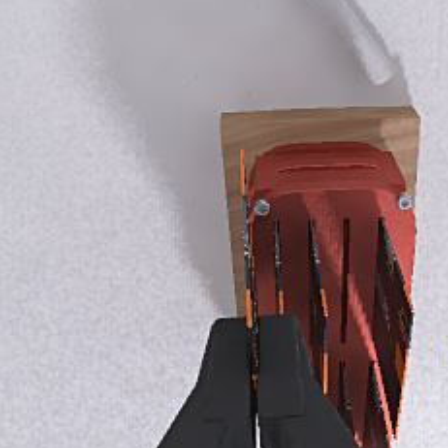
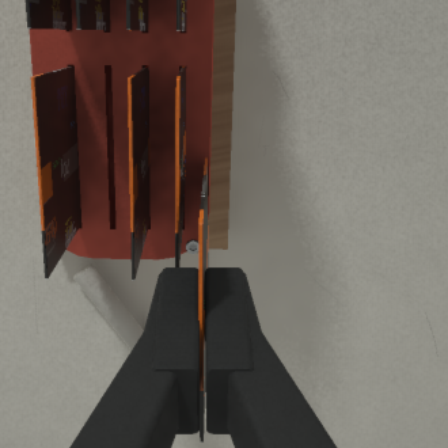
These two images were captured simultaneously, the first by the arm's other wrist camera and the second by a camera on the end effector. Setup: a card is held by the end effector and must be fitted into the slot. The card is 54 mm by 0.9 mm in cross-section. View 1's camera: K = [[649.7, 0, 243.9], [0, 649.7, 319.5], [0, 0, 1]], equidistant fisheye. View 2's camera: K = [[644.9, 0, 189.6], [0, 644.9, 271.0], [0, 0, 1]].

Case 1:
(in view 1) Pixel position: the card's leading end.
(248, 222)

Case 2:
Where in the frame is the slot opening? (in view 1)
(345, 284)

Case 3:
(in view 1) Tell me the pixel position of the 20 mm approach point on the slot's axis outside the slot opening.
(352, 319)

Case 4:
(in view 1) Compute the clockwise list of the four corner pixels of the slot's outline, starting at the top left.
(343, 218), (350, 218), (345, 342), (340, 342)

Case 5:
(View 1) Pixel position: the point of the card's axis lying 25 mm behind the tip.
(251, 265)

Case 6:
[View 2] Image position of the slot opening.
(110, 150)

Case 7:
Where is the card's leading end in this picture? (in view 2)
(206, 235)

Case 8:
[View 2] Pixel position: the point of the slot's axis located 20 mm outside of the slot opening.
(102, 161)

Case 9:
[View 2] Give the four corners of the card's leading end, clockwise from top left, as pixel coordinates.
(205, 162), (208, 162), (208, 303), (205, 303)

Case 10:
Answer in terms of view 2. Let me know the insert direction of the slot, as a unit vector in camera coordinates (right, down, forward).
[0.01, -0.35, 0.94]

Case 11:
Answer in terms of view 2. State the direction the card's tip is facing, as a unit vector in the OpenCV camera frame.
[0.04, -0.33, 0.94]

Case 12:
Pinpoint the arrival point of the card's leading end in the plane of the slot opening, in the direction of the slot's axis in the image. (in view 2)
(206, 233)

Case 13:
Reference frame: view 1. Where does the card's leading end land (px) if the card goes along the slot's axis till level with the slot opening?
(248, 219)

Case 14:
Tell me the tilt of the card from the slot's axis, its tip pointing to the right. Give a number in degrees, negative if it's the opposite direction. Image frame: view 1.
-1.4

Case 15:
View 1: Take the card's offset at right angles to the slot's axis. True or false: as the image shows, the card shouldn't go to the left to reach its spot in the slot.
True

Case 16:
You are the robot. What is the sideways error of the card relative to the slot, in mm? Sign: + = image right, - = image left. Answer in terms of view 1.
-30.6 mm

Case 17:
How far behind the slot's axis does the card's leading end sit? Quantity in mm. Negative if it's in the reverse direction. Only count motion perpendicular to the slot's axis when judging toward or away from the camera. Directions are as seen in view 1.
-31.4

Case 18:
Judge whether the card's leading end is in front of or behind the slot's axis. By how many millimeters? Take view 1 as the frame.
31.4 mm in front

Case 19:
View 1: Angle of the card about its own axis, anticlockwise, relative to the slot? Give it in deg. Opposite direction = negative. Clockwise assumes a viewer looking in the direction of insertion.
1.3
